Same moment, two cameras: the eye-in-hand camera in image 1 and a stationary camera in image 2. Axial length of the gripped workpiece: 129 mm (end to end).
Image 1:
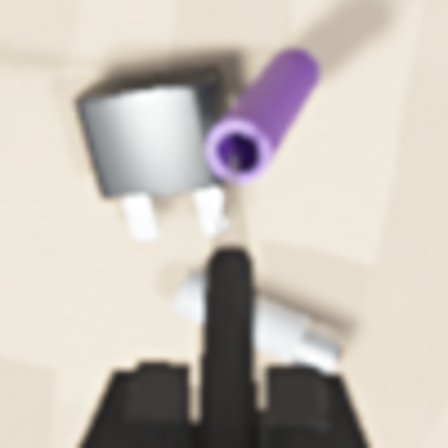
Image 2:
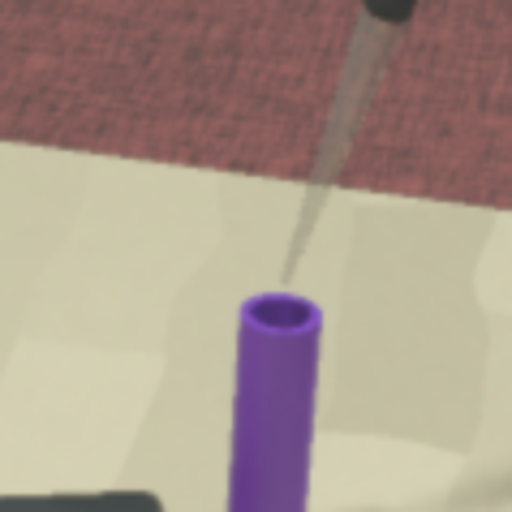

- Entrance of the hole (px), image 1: (238, 152)
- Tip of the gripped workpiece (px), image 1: (232, 158)
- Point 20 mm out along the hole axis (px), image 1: (213, 188)
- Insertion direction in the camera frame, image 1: [0.27, -0.50, 0.82]
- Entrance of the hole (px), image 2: (281, 313)
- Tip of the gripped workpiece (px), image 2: (283, 284)
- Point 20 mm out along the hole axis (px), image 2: (288, 213)
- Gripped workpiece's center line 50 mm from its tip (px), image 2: (376, 34)
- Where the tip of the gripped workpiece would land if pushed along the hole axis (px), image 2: (281, 310)
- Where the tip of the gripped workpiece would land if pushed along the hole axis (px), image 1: (238, 149)
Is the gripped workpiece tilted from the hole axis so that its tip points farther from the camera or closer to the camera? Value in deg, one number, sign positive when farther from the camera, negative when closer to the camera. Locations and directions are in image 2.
-3
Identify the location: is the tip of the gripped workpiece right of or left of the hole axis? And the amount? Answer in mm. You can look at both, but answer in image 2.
0 mm
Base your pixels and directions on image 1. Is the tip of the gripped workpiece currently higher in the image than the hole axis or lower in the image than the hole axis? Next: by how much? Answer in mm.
Higher, 1 mm
